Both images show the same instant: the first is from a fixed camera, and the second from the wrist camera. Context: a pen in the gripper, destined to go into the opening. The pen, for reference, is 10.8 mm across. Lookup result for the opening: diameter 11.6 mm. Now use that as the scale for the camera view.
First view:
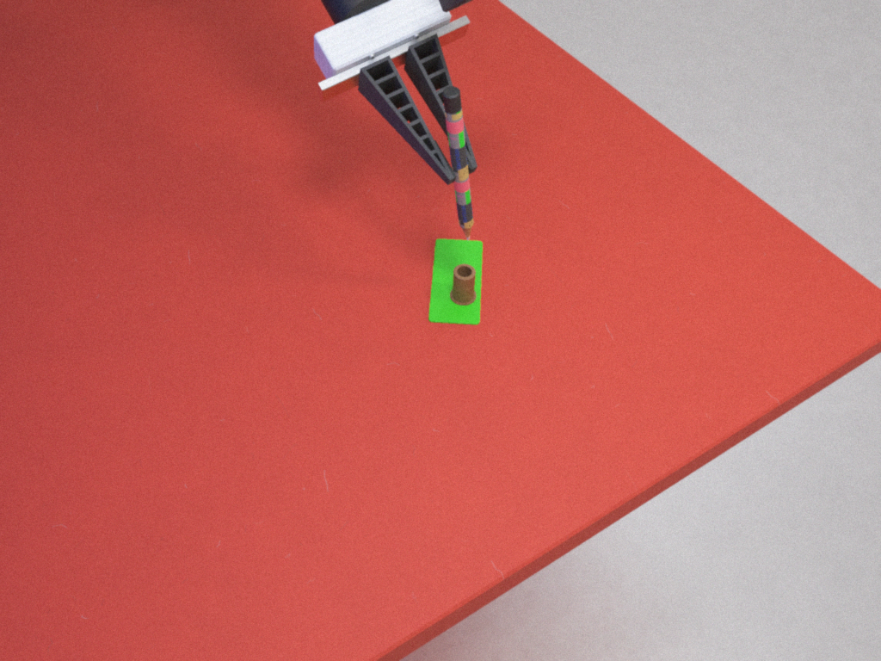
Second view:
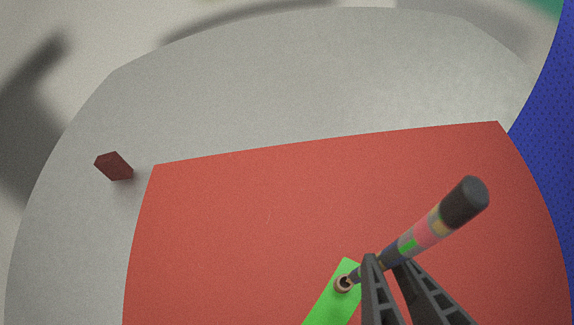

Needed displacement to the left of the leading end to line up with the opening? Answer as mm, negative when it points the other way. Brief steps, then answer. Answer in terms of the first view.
Leading end at (468, 240), opening at (464, 271)
Gap along the axis ≈ 30.9 mm
Pushed straight in, it lands at (466, 269)
Its miss has a component of 1.7 px to the right
Scale that way ≈ 1.29 px/mm
Offset = 1.7 / 1.29 = 1.3 mm
Answer: 1.3
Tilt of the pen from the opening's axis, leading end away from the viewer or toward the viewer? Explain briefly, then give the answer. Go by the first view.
If it were straight, the pen would be seen about 46° from end-on
It's seen about 40° from end-on
Its tail end leans 46 - 40 = 6° toward the viewer, so its leading end points away from the viewer
Answer: away
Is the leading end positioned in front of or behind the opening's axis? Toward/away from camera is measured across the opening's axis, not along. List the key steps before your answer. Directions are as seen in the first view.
Leading end at (468, 240), opening at (464, 271)
Gap along the axis ≈ 30.9 mm
Pushed straight in, it lands at (466, 269)
Its miss has a component of 2.6 px away from the viewer
Scale that way ≈ 0.93 px/mm
Offset = 2.6 / 0.93 = 2.8 mm
Answer: behind
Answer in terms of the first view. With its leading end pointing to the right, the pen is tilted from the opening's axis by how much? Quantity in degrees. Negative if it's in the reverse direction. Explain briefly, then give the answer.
Leading end at (468, 240)
50 mm back along its center line: (462, 193)
If it were straight, that would be at (471, 187)
The difference has a component of 8.1 px to the left
At about 1.44 px/mm, that's 8.1 / 1.44 = 5.6 mm
Its tail end leans asin(5.6 / 50) = 6° that way, so its leading end points to the right
Answer: 6
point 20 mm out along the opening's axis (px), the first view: (465, 253)
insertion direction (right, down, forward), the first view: [-0.02, 0.64, 0.77]
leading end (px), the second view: (346, 281)
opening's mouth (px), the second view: (345, 282)
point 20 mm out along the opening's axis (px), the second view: (348, 280)
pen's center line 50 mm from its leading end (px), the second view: (369, 269)
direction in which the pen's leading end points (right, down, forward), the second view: [0.00, 0.63, 0.78]
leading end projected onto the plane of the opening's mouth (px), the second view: (342, 284)
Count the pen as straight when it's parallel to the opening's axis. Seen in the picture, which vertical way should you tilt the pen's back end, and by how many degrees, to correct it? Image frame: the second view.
Down, 2°
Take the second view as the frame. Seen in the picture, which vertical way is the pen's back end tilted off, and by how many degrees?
Up, 2°
